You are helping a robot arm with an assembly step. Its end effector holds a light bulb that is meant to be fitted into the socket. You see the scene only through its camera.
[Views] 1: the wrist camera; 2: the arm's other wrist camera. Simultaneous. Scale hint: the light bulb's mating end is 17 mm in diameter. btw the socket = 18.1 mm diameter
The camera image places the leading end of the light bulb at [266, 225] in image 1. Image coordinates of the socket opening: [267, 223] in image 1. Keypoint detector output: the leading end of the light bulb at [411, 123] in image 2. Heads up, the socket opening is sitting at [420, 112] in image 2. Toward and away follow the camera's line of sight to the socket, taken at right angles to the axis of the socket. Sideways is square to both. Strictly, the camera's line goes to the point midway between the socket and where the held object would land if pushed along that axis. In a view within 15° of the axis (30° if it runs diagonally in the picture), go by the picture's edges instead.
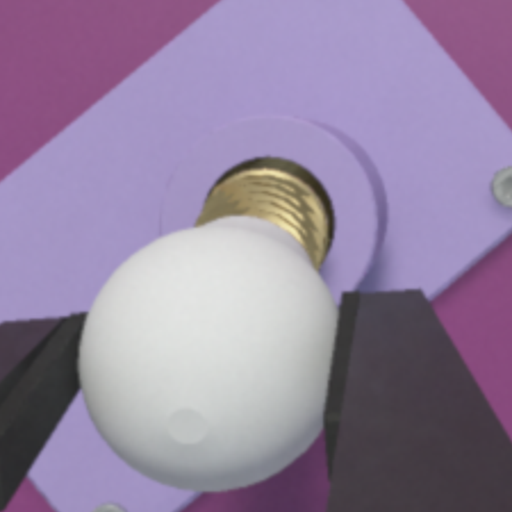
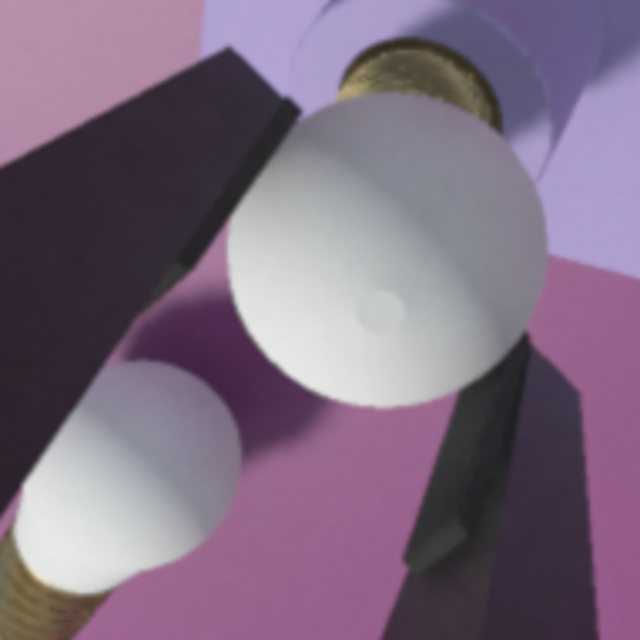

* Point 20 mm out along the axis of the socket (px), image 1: [241, 234]
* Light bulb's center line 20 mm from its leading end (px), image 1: [239, 293]
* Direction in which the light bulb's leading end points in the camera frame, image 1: [0.00, -0.30, 0.95]
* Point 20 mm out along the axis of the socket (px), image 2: [357, 212]
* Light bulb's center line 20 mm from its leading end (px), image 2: [400, 189]
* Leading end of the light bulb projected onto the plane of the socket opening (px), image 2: [419, 110]
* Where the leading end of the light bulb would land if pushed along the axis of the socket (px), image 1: [269, 224]

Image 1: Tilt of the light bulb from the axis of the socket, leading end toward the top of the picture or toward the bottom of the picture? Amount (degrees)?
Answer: 19 degrees up

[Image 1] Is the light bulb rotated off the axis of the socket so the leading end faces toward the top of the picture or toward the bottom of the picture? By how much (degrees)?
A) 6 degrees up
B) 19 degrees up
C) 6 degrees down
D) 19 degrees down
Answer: B
